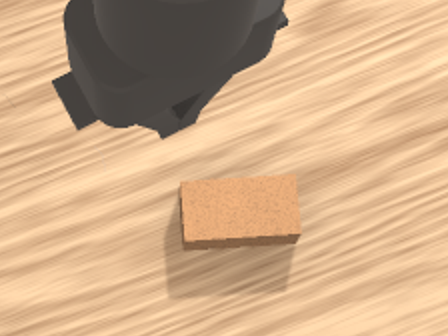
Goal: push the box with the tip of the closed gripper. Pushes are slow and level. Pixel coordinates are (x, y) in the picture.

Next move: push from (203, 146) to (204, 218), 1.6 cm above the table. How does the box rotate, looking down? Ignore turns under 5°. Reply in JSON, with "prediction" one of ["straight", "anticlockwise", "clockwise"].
{"prediction": "anticlockwise"}
